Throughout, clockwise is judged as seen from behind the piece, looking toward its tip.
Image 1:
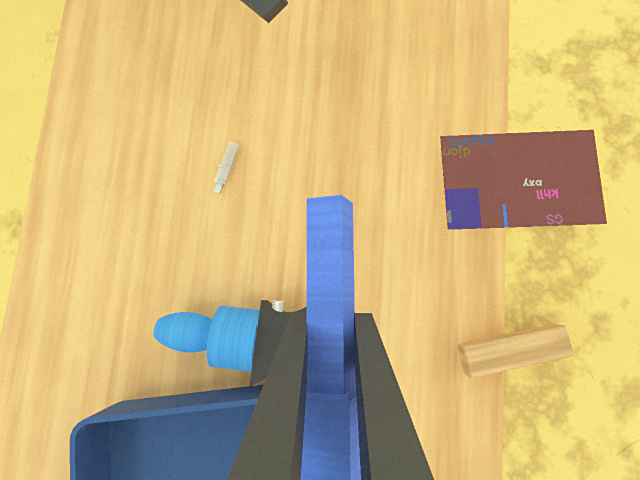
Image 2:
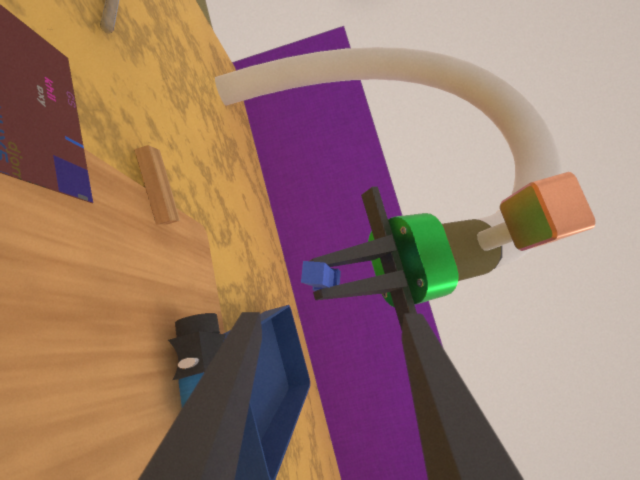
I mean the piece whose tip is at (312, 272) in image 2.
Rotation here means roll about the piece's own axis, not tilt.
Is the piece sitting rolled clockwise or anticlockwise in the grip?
anticlockwise
